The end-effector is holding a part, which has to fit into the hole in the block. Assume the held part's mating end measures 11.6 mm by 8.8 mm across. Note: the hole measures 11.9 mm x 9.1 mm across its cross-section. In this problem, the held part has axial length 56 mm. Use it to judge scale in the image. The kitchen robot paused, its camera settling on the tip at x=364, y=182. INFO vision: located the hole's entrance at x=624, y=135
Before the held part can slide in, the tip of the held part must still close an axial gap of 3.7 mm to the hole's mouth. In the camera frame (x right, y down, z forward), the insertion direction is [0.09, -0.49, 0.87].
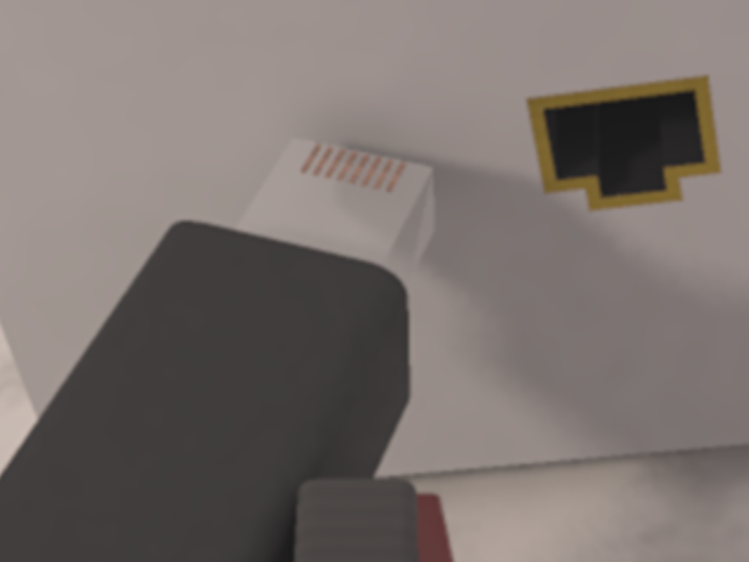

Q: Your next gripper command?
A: Tilt the part's back end 15° right and 7° toward the camera, pivoting on its tip. Turn it 12° counterclockwise, as seen from its back end. Shift the part 20.1 mm right and 3.5 mm toward the camera. Then push it straight in.
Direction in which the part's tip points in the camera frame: [0.35, -0.55, 0.76]
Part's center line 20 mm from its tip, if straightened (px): x=336, y=348
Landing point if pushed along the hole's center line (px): x=369, y=156
